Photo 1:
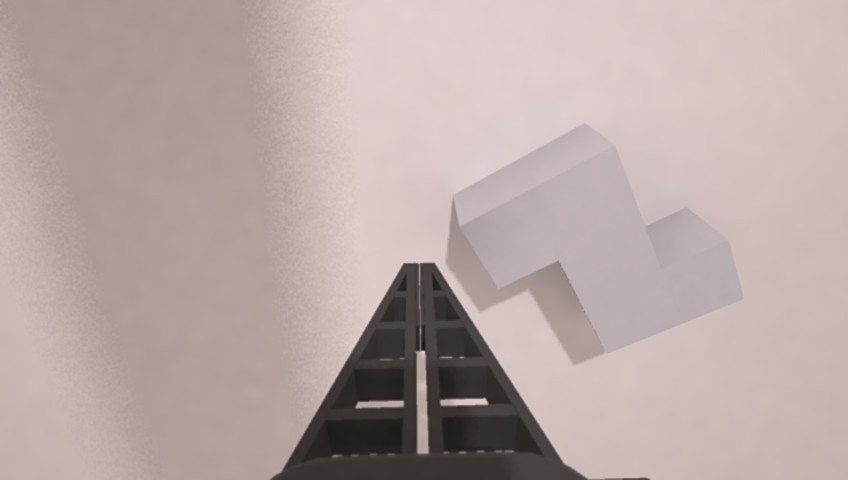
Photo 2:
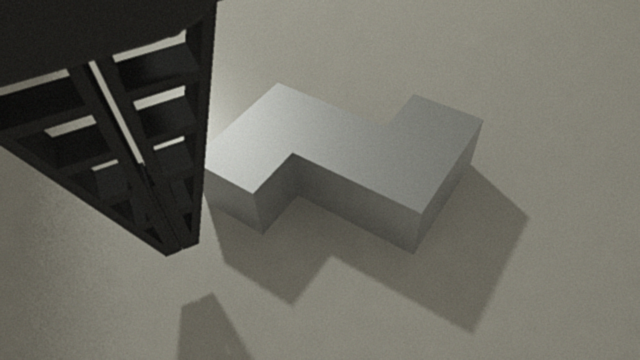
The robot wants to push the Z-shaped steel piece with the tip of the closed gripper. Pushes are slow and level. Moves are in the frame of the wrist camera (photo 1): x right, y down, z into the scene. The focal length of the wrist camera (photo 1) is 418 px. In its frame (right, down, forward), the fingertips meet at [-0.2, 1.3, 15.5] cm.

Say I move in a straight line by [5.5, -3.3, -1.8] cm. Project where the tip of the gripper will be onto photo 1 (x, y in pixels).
[585, 178]

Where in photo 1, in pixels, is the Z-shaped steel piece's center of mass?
[596, 246]

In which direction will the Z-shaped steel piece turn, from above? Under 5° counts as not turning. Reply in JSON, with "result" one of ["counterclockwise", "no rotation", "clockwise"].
{"result": "clockwise"}

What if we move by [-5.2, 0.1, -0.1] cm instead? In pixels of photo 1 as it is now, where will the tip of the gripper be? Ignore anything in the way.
[277, 277]

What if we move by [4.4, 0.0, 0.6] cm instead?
[533, 273]
